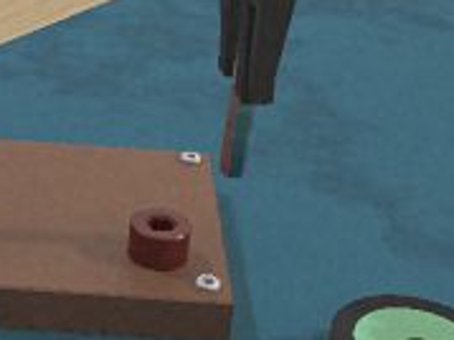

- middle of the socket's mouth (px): [160, 222]
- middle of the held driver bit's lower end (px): [231, 171]
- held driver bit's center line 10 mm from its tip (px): [237, 136]
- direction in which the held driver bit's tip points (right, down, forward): [-0.06, 0.86, 0.50]
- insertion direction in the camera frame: [-0.07, 0.94, 0.34]
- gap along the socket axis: 14 mm
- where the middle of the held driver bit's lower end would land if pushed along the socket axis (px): [225, 225]
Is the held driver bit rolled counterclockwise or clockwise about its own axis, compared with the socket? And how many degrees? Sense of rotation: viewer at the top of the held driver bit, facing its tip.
Unclear from this view: probably between 28.0° clockwise and 15.0° counterclockwise. A closer look or another angle would help.
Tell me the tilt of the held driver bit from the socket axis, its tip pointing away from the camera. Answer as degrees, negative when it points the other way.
10.5
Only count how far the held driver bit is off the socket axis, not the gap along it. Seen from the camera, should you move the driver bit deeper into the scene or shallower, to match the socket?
Shallower
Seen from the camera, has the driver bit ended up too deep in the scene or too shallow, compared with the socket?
Too deep
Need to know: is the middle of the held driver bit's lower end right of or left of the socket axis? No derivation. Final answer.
right
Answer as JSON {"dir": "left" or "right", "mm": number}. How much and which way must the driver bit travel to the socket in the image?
{"dir": "left", "mm": 15}
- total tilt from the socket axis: 10.5°
